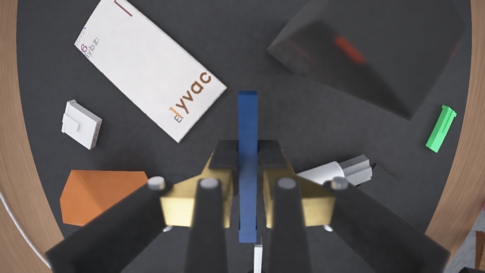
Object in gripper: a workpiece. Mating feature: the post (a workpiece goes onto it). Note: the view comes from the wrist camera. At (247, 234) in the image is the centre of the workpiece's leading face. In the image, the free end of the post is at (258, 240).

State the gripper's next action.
Move the workpiece 5 mm to the right and 1 mm nearer to the camera. Then guide it straight on.

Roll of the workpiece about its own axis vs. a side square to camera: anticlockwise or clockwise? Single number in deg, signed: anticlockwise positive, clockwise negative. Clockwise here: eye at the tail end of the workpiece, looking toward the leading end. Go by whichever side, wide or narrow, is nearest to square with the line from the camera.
0

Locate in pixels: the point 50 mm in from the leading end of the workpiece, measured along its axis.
(247, 135)

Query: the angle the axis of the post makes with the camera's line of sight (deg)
46°

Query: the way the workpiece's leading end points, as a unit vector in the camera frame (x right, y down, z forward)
[0.01, 0.95, 0.31]

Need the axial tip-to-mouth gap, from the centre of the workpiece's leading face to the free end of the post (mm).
3 mm

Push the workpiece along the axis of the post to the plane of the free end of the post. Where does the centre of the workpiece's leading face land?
(247, 238)
